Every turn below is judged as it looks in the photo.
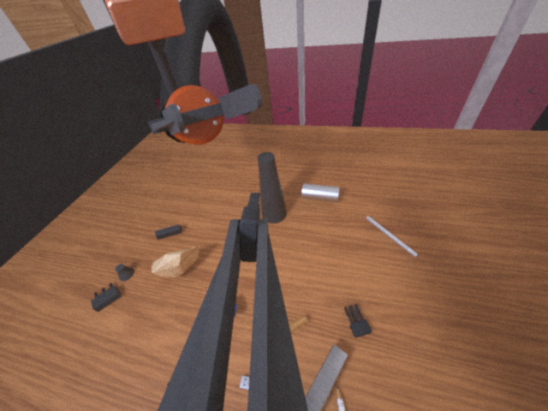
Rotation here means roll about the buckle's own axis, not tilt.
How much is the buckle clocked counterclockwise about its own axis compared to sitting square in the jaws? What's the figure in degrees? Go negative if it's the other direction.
-4
